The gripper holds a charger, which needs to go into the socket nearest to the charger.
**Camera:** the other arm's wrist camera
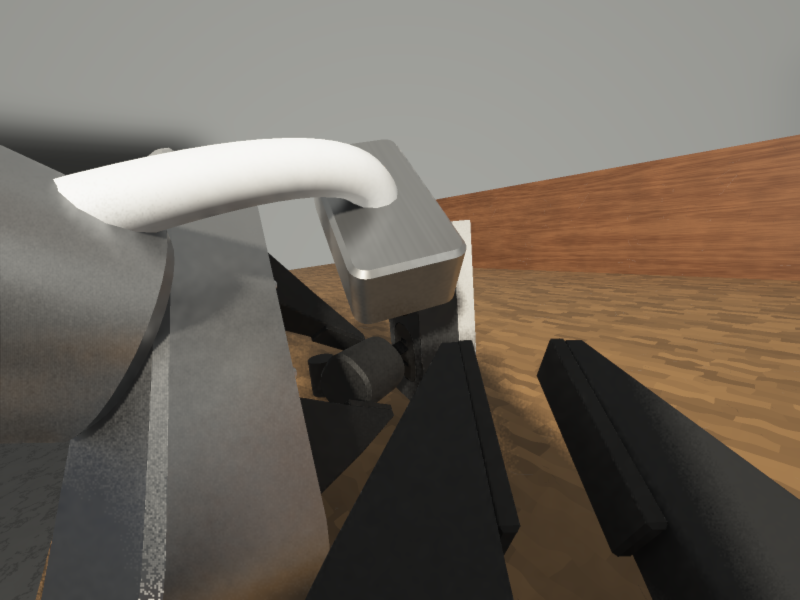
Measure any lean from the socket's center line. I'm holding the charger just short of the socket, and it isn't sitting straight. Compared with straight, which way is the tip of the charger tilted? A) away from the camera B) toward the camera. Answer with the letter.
A
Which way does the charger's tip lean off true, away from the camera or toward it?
Away
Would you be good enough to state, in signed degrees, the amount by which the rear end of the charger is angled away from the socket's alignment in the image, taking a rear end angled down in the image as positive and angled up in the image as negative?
+11°
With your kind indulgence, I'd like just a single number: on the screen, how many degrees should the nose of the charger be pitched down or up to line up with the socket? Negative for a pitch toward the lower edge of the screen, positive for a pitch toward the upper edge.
-11°
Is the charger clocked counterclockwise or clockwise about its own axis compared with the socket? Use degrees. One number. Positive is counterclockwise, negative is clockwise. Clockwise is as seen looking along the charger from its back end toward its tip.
-41
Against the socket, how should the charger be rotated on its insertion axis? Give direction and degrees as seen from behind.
Anticlockwise 41°
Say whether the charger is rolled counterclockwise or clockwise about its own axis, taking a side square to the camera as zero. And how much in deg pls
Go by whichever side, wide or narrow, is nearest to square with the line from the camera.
16° counterclockwise
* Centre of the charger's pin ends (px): (398, 353)
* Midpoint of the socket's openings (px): (404, 352)
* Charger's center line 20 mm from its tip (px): (375, 367)
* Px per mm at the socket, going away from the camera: 0.7
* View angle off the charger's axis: 40°
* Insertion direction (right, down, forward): [0.91, -0.17, 0.38]
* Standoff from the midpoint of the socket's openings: 4 mm
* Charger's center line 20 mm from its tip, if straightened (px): (361, 362)
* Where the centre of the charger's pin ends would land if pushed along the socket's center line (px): (404, 351)
